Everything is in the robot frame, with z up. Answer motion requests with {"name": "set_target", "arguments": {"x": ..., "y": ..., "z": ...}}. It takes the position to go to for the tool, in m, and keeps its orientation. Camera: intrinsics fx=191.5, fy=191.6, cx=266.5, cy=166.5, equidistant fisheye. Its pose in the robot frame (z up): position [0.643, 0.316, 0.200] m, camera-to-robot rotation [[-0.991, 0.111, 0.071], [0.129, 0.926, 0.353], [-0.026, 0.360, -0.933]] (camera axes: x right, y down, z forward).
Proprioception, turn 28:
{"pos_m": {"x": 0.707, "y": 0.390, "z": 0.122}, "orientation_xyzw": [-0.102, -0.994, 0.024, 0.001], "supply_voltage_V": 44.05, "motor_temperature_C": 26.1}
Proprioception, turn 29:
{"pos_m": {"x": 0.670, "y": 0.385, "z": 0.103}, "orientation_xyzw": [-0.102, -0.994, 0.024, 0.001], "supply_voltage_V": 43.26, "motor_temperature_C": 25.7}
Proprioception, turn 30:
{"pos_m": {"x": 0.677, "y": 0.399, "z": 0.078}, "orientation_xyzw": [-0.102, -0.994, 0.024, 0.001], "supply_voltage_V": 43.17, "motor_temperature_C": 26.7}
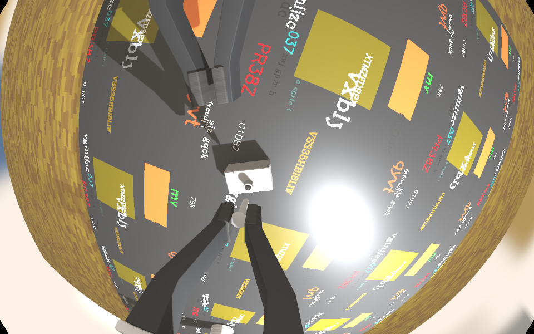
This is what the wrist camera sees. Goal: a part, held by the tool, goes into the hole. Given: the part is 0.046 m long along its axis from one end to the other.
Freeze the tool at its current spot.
{"name": "set_target", "arguments": {"x": 0.677, "y": 0.399, "z": 0.078}}
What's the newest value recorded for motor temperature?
26.7 C
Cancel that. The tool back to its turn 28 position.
{"name": "set_target", "arguments": {"x": 0.707, "y": 0.390, "z": 0.122}}
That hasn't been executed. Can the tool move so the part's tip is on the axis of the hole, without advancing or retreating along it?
{"name": "set_target", "arguments": {"x": 0.676, "y": 0.393, "z": 0.078}}
